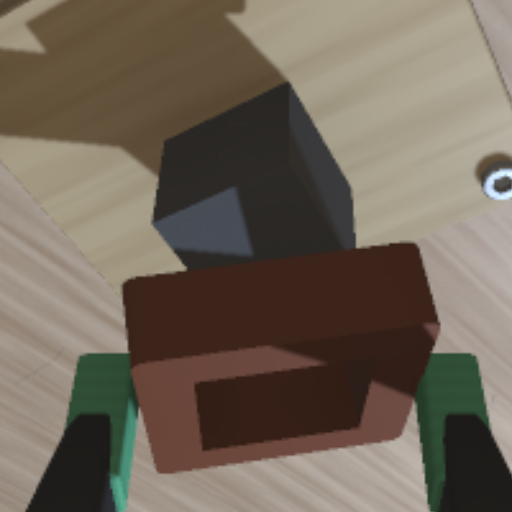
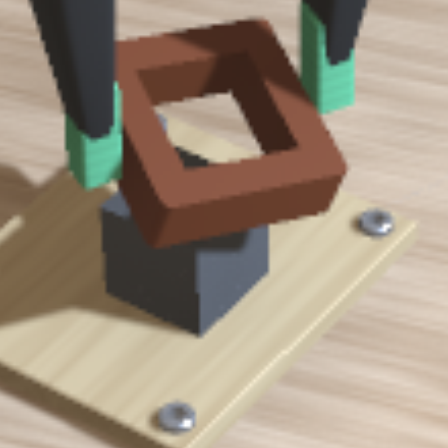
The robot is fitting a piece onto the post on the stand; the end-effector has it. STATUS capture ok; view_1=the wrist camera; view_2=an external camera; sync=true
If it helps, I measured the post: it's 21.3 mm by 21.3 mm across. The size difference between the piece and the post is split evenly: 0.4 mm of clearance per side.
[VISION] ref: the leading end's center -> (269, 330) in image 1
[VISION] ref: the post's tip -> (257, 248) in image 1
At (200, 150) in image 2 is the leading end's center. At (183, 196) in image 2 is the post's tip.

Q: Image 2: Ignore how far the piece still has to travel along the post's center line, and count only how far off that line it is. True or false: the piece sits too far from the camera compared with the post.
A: False
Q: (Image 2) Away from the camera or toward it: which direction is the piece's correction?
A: Away from the camera.
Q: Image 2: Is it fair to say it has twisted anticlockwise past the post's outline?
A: No
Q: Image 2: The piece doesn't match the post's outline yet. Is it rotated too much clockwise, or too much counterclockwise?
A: It's rotated too much clockwise.
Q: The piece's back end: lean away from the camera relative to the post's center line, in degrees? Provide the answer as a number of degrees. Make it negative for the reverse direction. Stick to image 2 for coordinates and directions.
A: -12
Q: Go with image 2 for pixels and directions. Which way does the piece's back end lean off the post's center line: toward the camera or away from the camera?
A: toward
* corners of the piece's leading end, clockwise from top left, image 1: (119, 277), (420, 238), (383, 370), (148, 404)
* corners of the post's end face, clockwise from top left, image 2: (99, 206), (171, 143), (267, 185), (196, 250)
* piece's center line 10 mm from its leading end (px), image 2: (215, 114)
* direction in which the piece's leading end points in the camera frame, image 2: [-0.26, 0.69, 0.68]
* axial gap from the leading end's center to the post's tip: 12.4 mm
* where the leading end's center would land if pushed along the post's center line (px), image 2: (202, 205)
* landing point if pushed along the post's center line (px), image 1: (270, 270)
